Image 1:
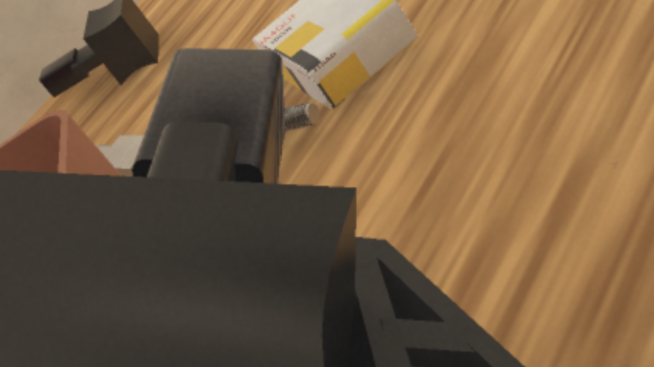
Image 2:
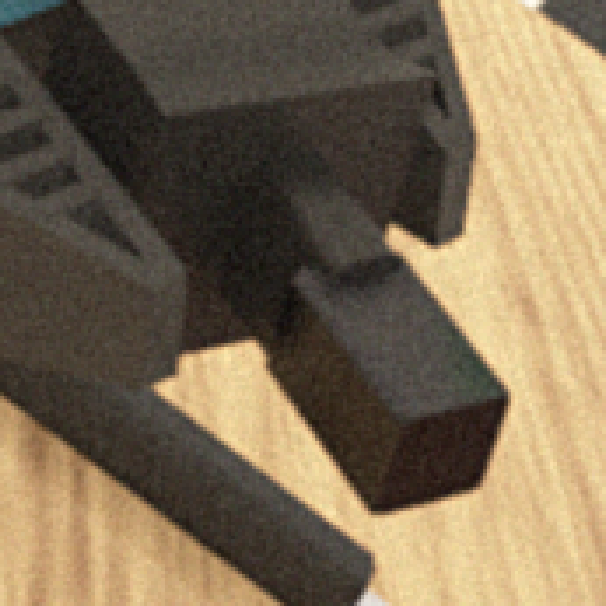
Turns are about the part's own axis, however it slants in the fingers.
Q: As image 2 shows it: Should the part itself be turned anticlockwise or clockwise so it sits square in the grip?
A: Anticlockwise
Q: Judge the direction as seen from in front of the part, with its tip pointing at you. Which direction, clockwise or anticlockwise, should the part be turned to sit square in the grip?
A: Anticlockwise
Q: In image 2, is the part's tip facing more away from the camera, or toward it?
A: Toward
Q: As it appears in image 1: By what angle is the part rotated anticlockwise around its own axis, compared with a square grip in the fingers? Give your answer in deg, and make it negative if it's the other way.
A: 9
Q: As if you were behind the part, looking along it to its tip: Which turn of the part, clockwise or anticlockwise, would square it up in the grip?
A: Clockwise
